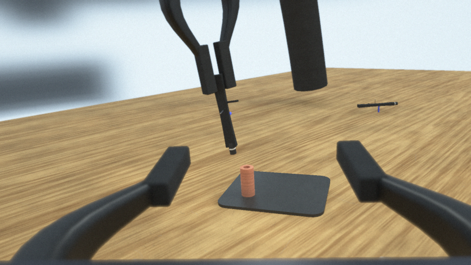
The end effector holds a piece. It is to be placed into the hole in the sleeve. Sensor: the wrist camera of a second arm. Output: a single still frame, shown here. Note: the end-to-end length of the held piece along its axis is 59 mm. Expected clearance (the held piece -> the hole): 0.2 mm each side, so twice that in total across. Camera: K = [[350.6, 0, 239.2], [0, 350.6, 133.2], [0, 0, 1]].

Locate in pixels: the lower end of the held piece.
(233, 153)

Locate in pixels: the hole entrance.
(246, 167)

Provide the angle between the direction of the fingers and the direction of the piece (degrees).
0.8°

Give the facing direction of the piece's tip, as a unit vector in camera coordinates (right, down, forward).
[0.19, 0.93, 0.31]

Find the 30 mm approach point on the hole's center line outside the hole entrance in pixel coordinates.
(244, 129)

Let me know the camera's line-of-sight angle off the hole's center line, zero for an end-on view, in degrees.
69.0°

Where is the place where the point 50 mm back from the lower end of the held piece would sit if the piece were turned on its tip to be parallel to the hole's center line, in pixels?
(228, 85)

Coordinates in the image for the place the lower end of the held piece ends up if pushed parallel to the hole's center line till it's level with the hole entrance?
(234, 170)

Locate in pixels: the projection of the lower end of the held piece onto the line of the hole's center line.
(245, 150)

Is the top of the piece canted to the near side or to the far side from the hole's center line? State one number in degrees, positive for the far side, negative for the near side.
-2.7

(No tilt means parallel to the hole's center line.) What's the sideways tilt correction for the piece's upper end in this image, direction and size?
Right, 7.9°

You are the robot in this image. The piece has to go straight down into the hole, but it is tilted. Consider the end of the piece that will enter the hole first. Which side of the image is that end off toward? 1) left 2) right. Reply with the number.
2

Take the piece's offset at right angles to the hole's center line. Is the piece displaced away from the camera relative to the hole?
No

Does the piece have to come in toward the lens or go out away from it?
out
